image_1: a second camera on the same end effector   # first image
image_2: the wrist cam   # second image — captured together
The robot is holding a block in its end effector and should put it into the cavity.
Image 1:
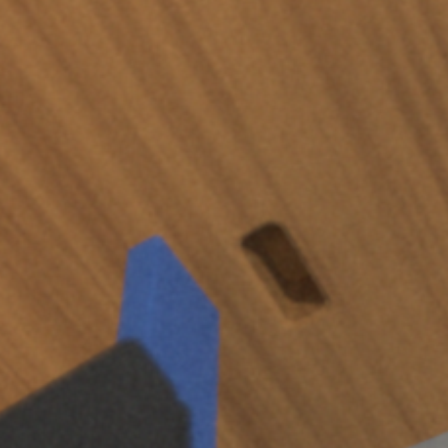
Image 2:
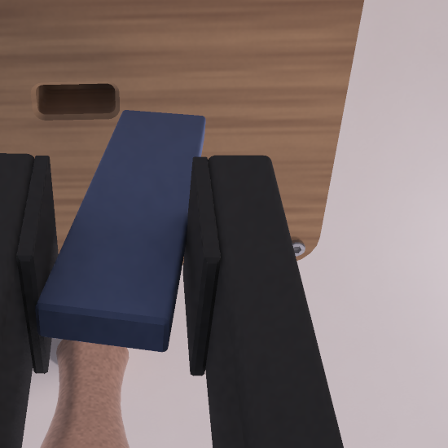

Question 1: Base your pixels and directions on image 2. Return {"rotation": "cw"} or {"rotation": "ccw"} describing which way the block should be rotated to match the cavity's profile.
{"rotation": "ccw"}

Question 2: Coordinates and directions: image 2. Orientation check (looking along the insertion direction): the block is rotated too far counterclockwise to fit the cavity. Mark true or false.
False

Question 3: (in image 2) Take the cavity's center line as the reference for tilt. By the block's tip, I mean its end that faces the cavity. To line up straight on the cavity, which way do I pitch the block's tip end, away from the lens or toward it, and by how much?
Toward the lens, 3°

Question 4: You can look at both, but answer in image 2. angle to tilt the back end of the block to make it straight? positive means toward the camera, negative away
-3°

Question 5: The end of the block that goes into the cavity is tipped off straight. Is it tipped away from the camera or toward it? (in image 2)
away

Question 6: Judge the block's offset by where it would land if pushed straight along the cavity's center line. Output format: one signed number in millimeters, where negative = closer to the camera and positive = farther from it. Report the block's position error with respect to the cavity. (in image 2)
-7

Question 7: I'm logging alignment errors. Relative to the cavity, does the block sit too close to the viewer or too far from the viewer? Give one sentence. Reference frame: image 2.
It sits too close to the viewer.

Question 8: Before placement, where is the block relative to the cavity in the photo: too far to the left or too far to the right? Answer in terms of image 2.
It's too far to the right.

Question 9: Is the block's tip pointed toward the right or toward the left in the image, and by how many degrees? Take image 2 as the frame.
Toward the right, 9°

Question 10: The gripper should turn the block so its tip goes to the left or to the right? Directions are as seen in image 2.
So the tip goes to the left.
